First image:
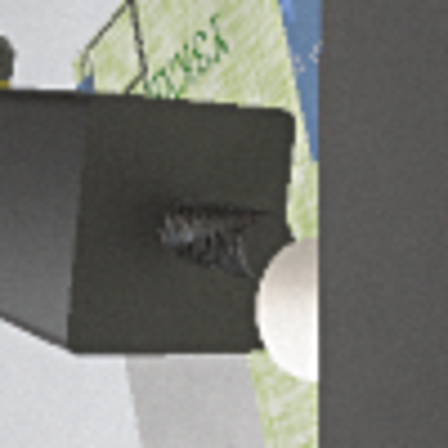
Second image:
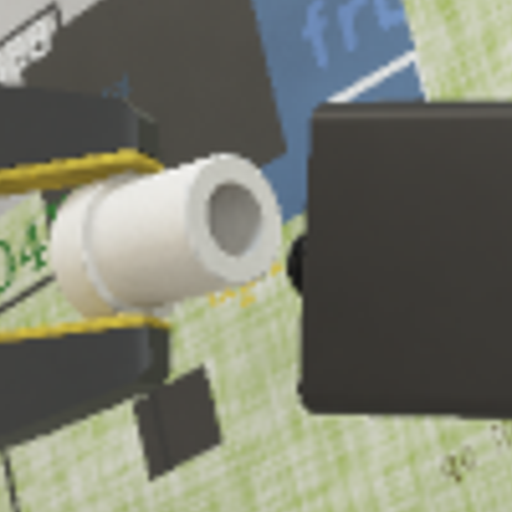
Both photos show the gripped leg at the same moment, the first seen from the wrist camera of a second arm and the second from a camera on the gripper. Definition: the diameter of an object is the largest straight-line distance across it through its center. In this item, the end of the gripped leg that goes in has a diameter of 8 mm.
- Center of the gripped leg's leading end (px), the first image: (269, 248)
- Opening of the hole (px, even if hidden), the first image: (312, 308)
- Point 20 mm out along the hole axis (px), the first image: (207, 308)
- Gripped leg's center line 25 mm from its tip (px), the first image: (146, 219)
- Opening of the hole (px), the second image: (235, 219)
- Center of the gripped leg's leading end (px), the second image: (311, 264)
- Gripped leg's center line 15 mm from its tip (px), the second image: (405, 265)
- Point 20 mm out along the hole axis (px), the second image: (357, 185)
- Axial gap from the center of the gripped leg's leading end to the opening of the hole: 10 mm
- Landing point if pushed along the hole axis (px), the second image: (250, 279)
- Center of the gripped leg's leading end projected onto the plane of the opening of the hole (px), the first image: (325, 245)
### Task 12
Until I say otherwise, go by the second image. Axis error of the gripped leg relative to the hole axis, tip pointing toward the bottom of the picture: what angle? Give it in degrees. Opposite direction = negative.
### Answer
-9.0
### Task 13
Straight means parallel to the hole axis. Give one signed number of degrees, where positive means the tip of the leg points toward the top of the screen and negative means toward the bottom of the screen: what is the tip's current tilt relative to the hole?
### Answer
9.0
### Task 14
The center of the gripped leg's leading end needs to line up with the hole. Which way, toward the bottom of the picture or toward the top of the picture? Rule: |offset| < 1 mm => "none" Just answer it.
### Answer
Up
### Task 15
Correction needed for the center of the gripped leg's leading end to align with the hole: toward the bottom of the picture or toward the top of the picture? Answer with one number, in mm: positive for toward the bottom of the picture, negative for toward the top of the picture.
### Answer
-7
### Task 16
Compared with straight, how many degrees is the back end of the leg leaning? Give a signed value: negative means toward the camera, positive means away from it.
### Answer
-4.9°
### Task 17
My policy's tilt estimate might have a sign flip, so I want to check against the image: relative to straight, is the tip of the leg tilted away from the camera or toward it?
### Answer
The tip is tilted away from the camera.
